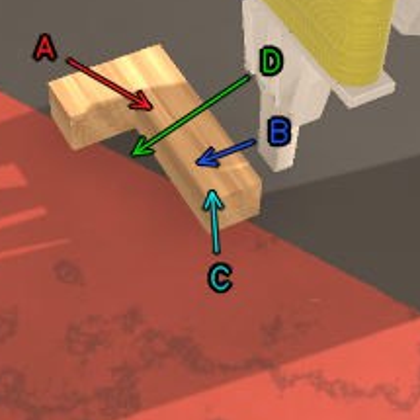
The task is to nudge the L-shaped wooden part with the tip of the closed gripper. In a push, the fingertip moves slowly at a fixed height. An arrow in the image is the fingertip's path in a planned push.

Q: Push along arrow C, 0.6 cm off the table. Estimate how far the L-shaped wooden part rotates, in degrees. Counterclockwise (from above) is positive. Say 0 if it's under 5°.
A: 9
